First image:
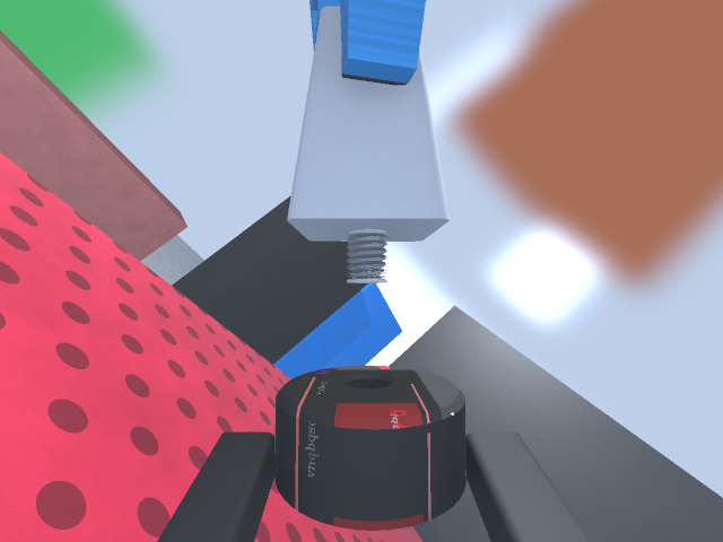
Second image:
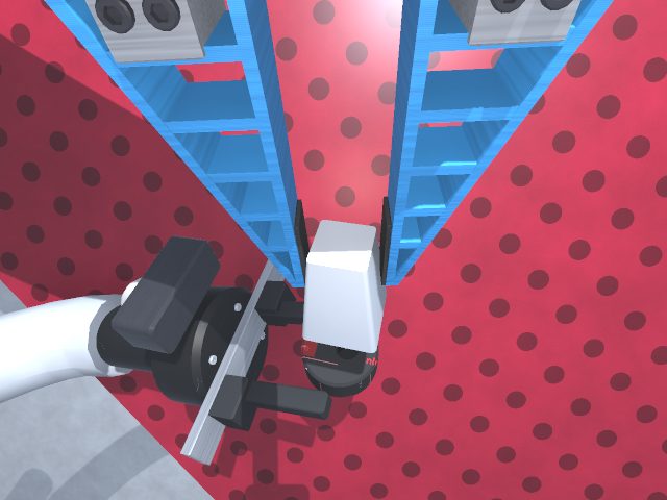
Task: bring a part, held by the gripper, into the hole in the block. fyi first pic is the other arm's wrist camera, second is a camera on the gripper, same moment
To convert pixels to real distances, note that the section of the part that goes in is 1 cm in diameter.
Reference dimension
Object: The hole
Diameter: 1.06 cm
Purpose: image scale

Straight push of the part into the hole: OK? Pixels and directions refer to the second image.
Yes. It's lined up and straight, so guide it straight in.
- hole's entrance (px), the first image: (368, 380)
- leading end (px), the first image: (366, 282)
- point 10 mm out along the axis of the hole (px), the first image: (368, 337)
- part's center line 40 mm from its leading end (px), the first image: (366, 117)
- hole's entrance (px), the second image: (347, 347)
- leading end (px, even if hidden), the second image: (346, 326)
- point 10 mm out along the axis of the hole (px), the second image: (347, 338)
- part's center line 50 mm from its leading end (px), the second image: (343, 260)
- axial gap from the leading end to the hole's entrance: 22.7 mm
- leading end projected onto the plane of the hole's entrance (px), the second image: (347, 347)
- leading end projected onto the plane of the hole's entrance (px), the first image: (366, 380)
